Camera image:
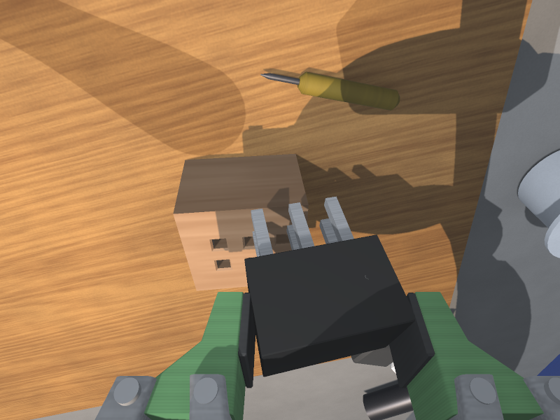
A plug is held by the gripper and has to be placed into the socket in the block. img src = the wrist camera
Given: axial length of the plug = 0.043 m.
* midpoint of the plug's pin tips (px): [292, 217]
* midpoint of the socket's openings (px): [252, 253]
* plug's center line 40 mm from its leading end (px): [330, 340]
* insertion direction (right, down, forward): [-0.10, -0.66, 0.74]
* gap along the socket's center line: 5.9 mm
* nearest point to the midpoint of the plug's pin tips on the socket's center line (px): [253, 264]
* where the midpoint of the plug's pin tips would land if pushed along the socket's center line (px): [290, 206]

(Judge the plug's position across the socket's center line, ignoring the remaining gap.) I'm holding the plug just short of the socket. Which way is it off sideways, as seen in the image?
Right.

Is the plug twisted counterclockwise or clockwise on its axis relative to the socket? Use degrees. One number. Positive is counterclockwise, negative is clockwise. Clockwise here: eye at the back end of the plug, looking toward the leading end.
0

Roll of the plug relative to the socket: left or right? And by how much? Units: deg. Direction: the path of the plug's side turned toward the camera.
0°

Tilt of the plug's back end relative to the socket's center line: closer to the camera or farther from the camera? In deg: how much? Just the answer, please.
farther, 12°

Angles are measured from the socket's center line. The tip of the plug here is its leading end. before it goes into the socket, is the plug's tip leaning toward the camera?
yes

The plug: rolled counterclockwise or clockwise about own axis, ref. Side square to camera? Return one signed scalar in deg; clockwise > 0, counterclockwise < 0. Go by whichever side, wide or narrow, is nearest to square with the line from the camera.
13

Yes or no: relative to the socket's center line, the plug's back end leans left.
no

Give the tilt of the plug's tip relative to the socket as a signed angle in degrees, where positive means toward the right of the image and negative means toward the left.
-7°

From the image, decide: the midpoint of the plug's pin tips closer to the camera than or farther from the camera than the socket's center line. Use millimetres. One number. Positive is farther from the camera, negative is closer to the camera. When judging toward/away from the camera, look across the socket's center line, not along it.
-22.3

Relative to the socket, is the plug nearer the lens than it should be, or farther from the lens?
Nearer
